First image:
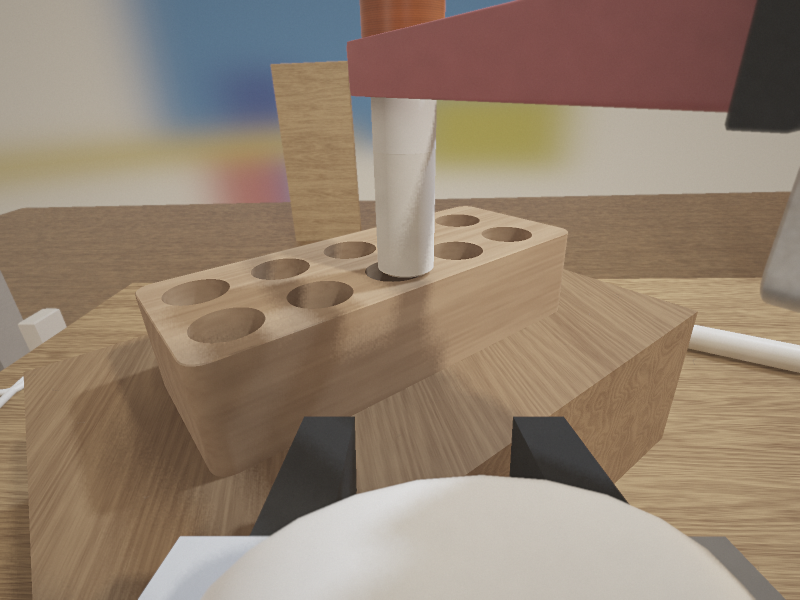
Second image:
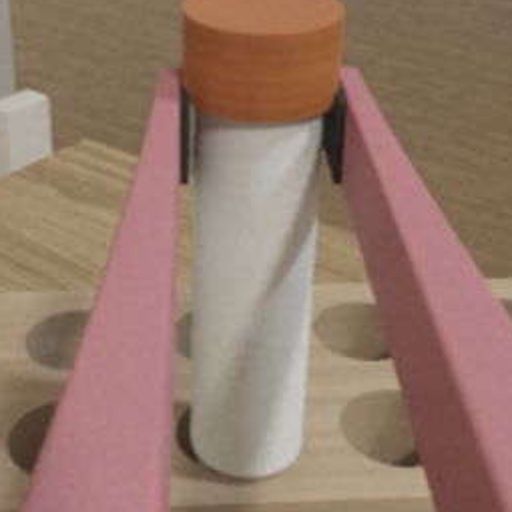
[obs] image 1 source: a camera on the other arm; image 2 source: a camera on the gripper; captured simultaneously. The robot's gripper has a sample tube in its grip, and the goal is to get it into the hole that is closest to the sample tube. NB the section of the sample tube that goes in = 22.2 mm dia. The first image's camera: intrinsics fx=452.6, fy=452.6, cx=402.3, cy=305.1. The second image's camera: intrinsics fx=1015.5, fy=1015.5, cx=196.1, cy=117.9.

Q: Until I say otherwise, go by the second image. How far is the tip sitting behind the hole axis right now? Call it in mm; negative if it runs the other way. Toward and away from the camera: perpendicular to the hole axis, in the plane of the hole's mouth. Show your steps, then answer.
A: The second image: tip at [246, 440], hole at [233, 432]
The first image: tip at [405, 267], hole at [394, 269]
Let g be the gap along the axis, d the offset away from the second image's camera, and s the offset to the right in the second image
s ≈ 2.5 mm
In the second image it looks -1.5 mm out along the axis: 0.76 g + 0.65 d = -1.5
In the first image it looks 4.4 mm across the axis (right is positive): -0.5 d + 0.86 s = 4.4
Solving: g = 1.9 mm, d = -4.5 mm
Answer: -4.5
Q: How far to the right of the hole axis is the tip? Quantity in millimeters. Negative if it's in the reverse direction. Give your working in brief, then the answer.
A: Tip at [246, 440], hole at [233, 432]
Gap along the axis ≈ 1.7 mm
Pushed straight in, it lands at [245, 447]
Its miss has a component of 12.5 px to the right
Scale that way ≈ 4.9 px/mm
Offset = 12.5 / 4.9 = 2.6 mm
Answer: 2.6
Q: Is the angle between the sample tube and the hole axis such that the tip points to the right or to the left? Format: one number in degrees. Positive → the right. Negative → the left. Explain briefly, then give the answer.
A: Tip at [246, 440]
50 mm back along its center line: [254, 225]
If it were straight, that would be at [251, 222]
The difference has a component of 3.2 px to the right
At about 5.51 px/mm, that's 3.2 / 5.51 = 0.6 mm
Its upper end leans asin(0.6 / 50) = 1° that way, so its tip points to the left
Answer: -1
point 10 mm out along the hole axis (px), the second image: [234, 392]
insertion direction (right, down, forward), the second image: [0.00, 0.92, 0.39]
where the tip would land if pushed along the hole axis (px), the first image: [405, 271]
